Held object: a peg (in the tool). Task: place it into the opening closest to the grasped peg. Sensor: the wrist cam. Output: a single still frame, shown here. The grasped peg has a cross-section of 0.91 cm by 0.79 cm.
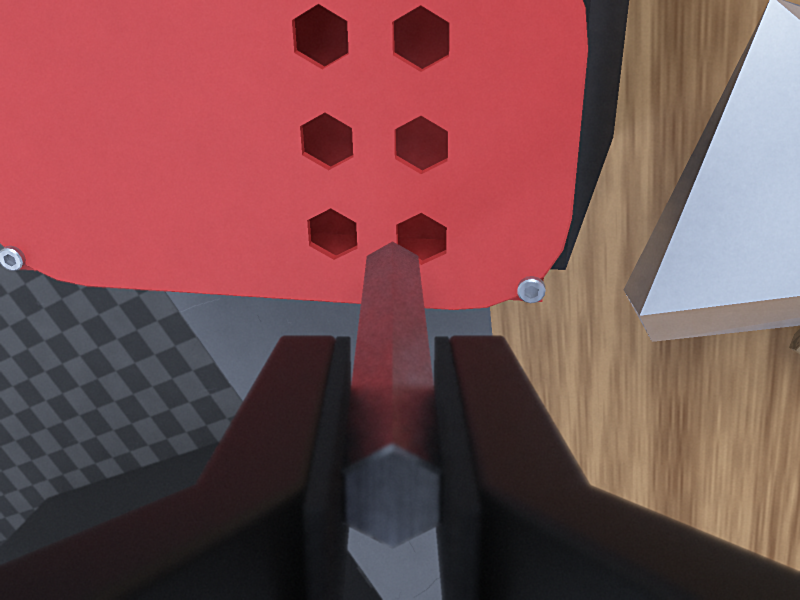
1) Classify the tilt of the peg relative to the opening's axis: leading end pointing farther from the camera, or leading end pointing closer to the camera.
farther
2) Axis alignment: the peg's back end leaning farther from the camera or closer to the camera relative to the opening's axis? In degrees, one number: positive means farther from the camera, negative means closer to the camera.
-16.1
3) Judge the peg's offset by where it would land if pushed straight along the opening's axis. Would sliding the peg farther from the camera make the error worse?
Yes
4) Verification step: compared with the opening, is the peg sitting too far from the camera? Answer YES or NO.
YES
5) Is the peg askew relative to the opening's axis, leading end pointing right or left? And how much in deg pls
left, 4.8 degrees
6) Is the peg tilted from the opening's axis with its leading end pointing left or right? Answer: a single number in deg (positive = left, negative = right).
4.8
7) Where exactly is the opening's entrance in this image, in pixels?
(421, 239)
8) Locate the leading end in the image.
(392, 269)
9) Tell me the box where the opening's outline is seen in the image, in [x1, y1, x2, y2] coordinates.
[396, 214, 446, 263]
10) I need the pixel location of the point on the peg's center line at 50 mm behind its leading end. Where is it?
(392, 397)
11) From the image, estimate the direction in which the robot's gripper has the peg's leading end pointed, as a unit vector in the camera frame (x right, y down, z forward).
[0.00, -0.29, 0.96]
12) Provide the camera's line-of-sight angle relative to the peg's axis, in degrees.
14.7 degrees
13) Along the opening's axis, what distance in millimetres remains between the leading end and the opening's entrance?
10.7 mm
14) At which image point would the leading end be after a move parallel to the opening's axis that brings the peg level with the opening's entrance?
(402, 238)
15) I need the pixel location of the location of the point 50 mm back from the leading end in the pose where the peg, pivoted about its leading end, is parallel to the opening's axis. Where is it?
(318, 497)
